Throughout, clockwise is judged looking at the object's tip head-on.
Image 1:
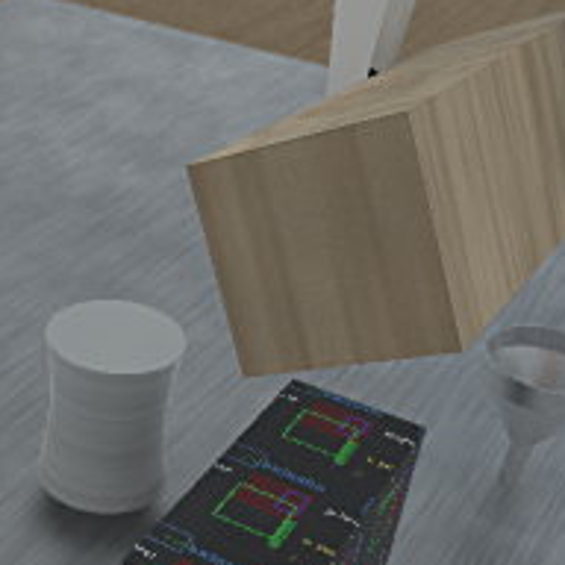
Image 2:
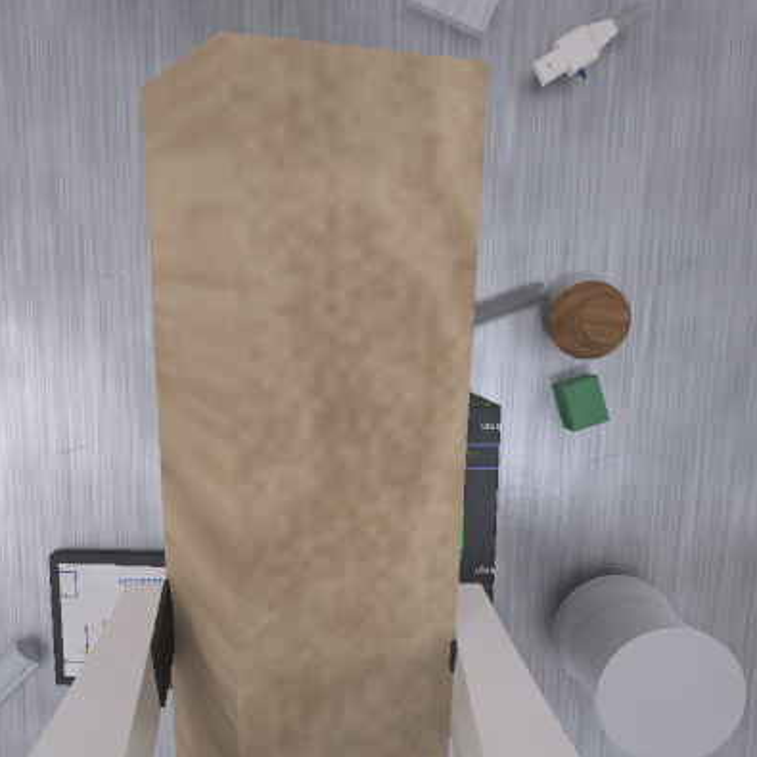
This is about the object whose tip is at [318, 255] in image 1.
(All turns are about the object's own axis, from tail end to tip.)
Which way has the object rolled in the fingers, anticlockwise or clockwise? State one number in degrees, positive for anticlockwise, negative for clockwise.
+25

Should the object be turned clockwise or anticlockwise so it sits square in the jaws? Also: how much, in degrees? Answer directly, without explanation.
Clockwise, 25°

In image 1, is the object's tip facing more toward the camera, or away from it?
Toward
